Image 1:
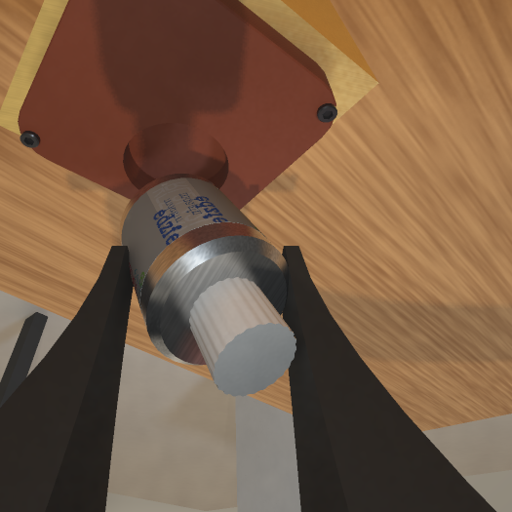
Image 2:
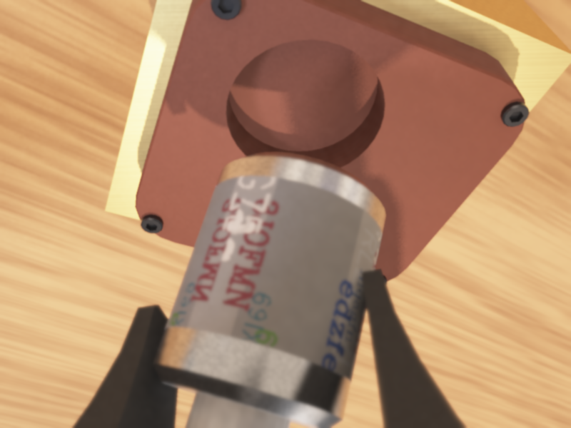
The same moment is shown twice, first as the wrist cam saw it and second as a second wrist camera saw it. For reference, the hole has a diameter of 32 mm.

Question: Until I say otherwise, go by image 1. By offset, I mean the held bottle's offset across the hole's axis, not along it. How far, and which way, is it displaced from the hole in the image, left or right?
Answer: 1.6 mm right

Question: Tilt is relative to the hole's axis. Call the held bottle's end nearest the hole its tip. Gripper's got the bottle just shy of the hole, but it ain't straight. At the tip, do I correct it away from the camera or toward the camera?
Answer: Toward

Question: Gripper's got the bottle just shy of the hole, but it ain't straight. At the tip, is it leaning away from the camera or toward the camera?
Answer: Away

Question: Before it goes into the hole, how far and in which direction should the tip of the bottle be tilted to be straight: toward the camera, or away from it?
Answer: 23° toward the camera

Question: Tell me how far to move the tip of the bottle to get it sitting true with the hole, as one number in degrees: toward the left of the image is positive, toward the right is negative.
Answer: -18°

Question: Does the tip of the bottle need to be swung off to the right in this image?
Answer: Yes.

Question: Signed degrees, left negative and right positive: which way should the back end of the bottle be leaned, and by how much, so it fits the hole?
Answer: -18°
